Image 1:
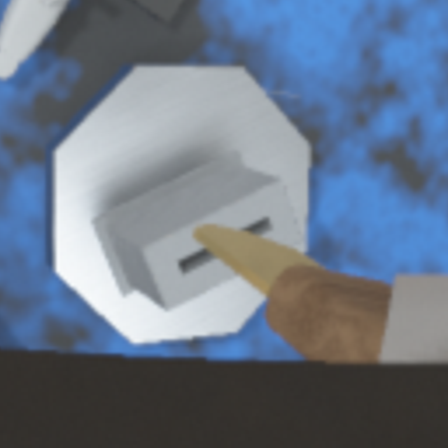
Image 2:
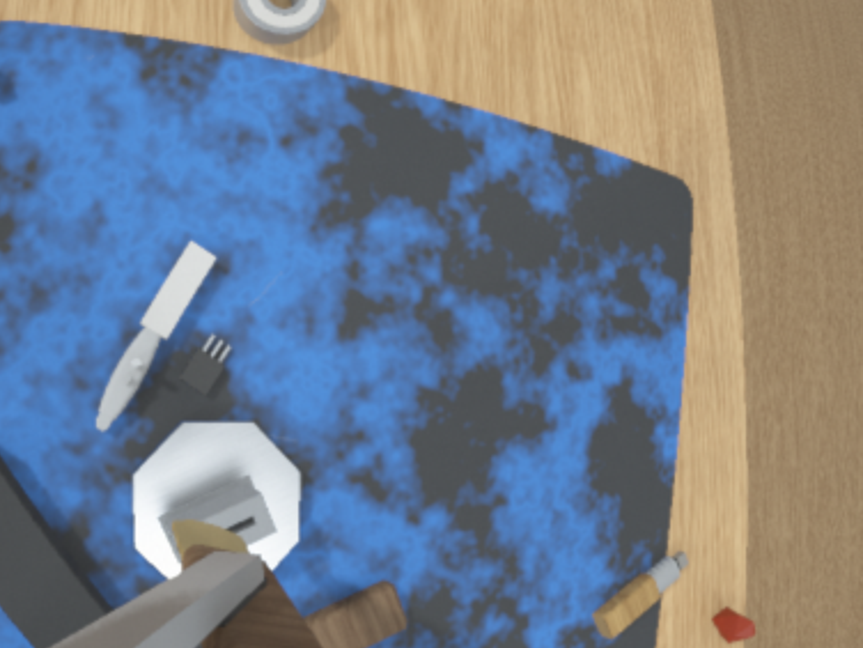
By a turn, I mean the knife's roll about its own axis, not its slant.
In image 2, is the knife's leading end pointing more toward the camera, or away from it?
Away
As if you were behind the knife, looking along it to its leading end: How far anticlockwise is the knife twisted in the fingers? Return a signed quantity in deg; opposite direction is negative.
-20.1
